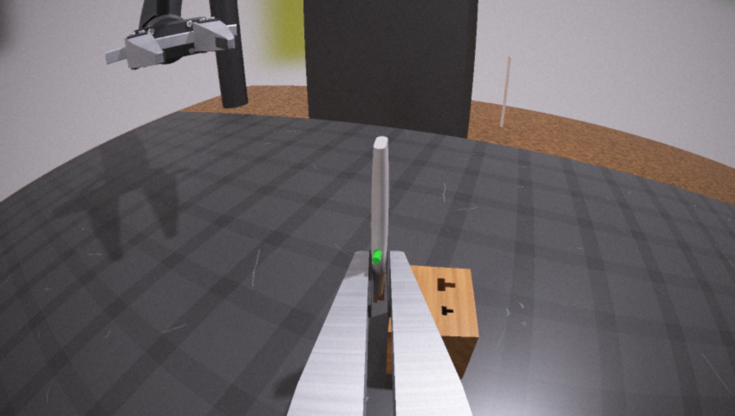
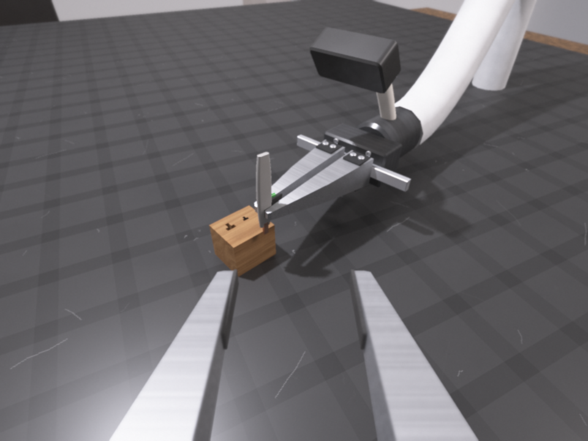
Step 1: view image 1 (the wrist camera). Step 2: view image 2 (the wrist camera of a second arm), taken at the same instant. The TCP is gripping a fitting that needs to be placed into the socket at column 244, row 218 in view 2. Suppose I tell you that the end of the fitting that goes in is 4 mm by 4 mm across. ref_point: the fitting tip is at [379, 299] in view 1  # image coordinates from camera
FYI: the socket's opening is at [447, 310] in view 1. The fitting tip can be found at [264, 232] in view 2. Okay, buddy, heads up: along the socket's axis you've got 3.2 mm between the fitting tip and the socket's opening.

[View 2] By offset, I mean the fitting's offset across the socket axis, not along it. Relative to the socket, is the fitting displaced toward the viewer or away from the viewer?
Toward the viewer
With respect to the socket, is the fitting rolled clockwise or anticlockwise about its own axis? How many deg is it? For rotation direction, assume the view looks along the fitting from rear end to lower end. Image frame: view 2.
Hard to tell from this view: probably between 11° clockwise and 18° anticlockwise. I'd look again from closer, or from another side.
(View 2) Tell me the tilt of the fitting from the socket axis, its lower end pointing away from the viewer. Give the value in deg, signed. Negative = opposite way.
-2
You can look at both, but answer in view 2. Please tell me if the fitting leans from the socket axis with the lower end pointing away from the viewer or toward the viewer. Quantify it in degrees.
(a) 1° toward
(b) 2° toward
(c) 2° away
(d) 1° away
b
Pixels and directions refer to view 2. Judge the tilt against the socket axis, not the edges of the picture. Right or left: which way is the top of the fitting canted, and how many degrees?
Right, 2 degrees
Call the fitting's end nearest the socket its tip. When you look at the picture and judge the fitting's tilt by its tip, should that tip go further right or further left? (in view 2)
The tip should go further right.
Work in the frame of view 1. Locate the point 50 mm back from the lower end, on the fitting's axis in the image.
[380, 187]
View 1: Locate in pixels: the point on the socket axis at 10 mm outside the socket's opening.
[451, 293]
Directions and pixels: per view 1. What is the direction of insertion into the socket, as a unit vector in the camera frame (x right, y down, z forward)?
[-0.01, 0.86, 0.51]
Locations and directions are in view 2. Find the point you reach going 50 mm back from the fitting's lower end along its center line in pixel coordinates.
[263, 174]
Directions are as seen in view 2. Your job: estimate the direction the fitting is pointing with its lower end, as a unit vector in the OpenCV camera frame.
[-0.03, 0.79, 0.61]
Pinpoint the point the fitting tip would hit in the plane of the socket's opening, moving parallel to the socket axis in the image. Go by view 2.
[265, 235]
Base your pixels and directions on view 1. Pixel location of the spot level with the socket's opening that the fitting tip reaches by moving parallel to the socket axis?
[379, 304]
